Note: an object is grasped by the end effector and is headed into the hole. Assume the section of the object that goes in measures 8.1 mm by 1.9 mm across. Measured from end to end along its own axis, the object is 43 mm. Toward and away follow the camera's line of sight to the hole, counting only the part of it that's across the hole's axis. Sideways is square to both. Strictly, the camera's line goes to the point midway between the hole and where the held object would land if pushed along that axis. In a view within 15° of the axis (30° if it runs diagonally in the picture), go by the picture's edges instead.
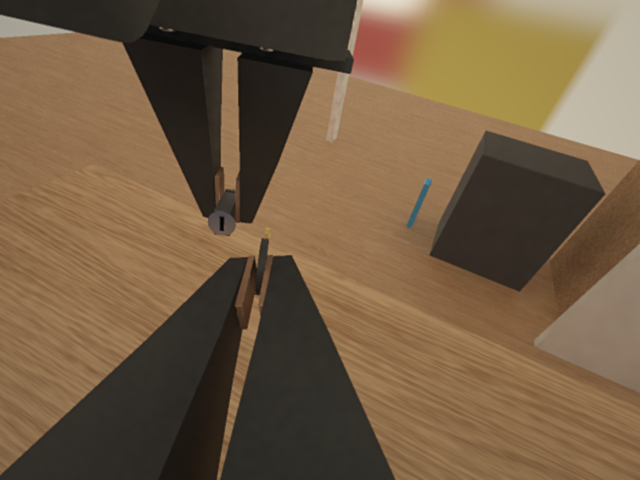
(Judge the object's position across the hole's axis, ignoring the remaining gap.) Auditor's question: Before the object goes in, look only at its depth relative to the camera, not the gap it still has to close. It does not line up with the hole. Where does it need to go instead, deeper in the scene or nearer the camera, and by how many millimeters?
Deeper in the scene, 10.7 mm
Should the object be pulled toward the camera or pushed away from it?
pushed
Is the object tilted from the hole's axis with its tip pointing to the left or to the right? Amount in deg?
1° left
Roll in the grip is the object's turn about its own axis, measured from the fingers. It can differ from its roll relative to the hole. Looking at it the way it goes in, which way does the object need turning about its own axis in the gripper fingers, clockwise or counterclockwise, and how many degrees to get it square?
11° counterclockwise
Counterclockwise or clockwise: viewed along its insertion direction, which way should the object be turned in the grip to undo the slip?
It should be turned counterclockwise in the grip.
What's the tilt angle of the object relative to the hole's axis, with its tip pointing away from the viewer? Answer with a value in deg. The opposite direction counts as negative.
5
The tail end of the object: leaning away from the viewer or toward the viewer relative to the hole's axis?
Toward
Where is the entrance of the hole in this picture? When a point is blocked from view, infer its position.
(221, 223)
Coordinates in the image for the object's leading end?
(267, 230)
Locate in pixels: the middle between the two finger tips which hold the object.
(263, 266)
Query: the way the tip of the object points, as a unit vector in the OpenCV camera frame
[-0.08, -0.45, 0.89]
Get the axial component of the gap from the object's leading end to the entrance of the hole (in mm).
10.2
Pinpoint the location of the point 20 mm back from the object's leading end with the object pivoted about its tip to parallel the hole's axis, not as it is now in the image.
(262, 254)
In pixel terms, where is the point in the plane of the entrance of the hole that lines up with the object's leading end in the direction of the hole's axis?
(269, 221)
